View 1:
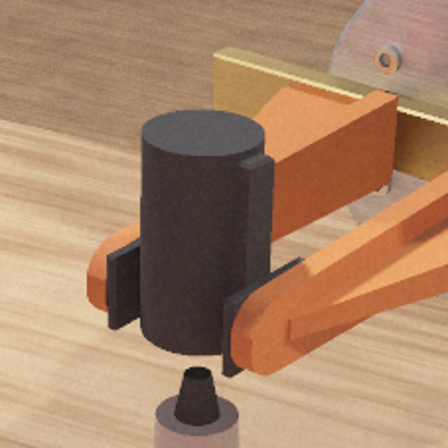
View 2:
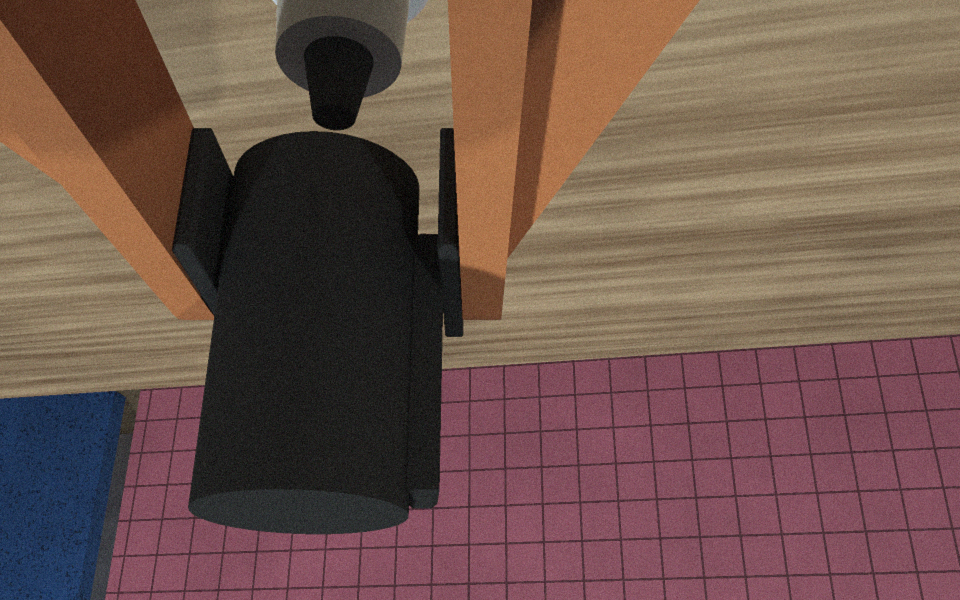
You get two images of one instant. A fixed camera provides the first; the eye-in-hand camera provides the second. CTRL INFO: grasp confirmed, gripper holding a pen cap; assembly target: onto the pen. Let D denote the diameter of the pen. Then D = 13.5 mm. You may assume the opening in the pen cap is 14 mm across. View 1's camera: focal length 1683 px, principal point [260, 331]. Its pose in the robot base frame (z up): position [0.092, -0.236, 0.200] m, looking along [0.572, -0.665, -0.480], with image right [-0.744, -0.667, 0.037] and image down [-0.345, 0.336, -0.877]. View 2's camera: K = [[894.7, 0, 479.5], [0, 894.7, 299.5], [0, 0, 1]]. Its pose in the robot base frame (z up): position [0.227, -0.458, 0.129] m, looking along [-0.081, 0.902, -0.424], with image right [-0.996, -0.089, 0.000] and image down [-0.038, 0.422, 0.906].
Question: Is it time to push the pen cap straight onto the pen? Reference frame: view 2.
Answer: Yes. It's lined up and straight, so guide it straight on.
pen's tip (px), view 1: [197, 373]
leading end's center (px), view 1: [198, 328]
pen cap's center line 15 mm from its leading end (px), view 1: [201, 232]
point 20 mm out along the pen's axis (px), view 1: [200, 247]
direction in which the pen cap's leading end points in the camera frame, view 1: [-0.04, 0.88, 0.48]
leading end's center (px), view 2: [328, 183]
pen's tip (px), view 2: [334, 117]
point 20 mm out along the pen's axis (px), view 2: [317, 311]
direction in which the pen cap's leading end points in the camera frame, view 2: [0.00, -0.91, 0.42]
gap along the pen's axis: 7 mm
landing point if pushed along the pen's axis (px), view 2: [334, 117]
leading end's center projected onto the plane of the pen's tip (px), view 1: [197, 373]
